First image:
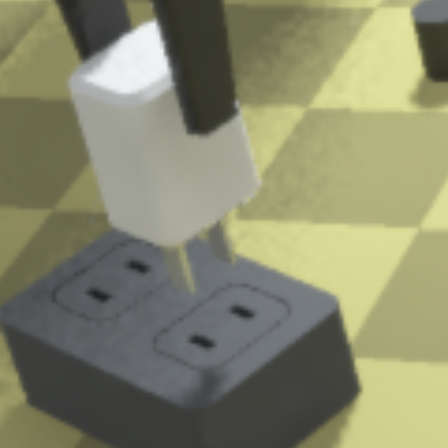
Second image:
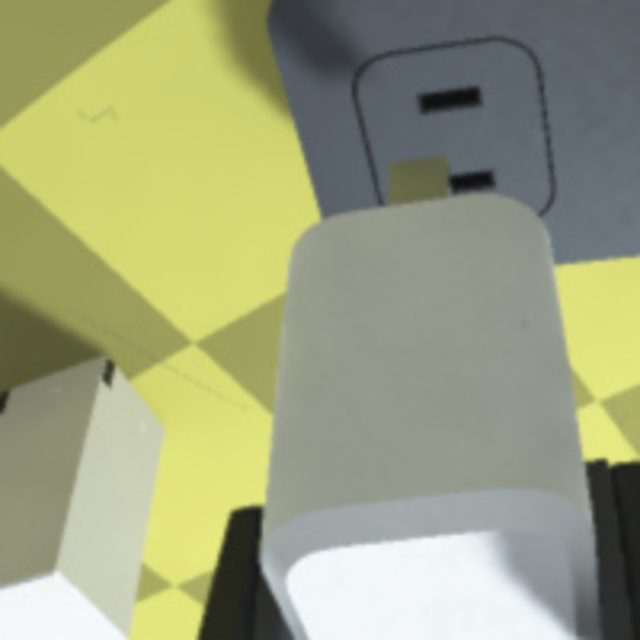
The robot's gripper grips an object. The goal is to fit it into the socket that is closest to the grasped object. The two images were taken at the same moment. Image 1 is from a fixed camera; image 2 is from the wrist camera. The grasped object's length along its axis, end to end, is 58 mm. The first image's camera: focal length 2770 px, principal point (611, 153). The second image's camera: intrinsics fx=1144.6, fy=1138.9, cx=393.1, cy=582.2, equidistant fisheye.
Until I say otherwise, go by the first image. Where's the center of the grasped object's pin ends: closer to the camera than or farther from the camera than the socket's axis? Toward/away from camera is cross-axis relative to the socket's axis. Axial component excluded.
closer

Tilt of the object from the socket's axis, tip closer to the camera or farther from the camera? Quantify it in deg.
0°

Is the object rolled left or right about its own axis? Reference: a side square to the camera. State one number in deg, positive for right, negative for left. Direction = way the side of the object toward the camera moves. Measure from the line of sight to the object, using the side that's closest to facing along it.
34

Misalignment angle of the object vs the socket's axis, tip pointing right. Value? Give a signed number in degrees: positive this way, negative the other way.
0

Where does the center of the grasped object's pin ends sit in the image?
(205, 274)

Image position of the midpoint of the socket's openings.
(222, 326)

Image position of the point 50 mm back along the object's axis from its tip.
(152, 86)

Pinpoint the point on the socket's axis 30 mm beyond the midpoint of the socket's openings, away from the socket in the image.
(191, 220)

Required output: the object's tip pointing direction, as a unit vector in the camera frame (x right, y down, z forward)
[0.15, 0.83, 0.53]

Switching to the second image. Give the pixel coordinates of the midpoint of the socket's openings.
(457, 142)

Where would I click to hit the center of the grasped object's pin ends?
(428, 207)

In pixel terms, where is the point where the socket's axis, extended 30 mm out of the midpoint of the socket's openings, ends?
(468, 288)

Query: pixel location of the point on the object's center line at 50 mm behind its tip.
(441, 560)

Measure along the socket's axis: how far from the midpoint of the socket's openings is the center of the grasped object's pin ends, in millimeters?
17.8 mm

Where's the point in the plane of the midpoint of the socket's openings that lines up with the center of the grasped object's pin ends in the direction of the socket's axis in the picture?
(425, 128)

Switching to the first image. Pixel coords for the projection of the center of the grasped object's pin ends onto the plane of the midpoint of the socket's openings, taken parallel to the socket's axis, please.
(223, 337)
